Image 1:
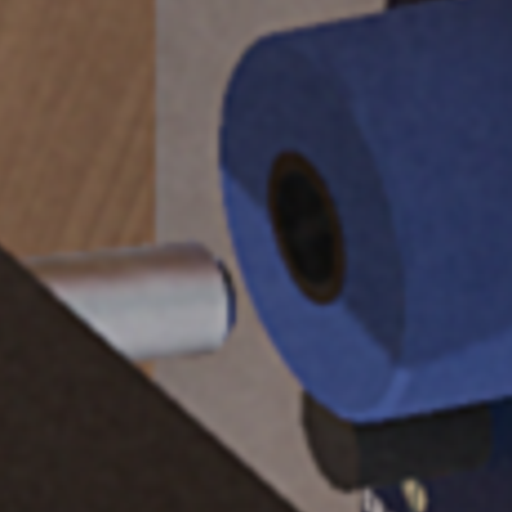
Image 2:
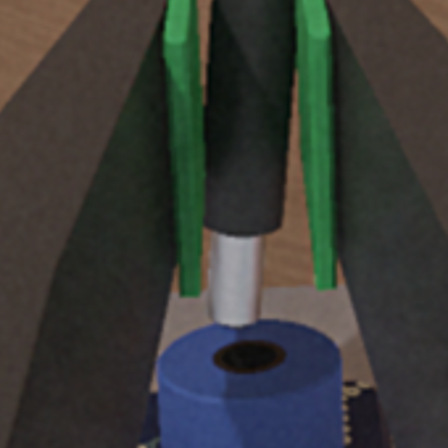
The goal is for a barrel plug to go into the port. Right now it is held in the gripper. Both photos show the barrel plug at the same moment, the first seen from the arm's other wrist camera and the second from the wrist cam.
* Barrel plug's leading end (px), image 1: [217, 296]
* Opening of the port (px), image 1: [306, 227]
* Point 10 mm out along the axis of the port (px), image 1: [97, 267]
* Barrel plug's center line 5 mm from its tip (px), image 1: [112, 306]
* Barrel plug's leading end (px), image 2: [232, 320]
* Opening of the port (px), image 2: [249, 356]
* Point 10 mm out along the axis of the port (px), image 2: [245, 267]
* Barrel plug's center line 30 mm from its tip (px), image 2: [253, 36]
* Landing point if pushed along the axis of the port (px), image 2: [234, 367]
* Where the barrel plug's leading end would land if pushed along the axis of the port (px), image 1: [327, 275]
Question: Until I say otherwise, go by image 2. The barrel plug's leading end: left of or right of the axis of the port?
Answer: Left
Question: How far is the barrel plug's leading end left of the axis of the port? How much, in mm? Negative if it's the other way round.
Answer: 1.5
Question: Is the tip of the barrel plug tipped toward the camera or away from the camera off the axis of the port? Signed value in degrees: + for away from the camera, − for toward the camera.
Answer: 0
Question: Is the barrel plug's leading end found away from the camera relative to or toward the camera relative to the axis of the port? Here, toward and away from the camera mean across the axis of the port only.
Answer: Toward
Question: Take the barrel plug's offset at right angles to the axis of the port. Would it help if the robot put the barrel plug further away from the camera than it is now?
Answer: Yes
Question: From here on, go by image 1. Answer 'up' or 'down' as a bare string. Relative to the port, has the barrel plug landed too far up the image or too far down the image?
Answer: down
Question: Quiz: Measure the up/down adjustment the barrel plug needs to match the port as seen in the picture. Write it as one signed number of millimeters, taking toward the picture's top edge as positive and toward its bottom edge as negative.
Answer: +2.4 mm
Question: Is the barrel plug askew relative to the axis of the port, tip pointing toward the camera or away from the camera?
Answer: Away
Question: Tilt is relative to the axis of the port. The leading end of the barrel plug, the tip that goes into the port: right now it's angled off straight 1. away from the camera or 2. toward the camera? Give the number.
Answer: 1
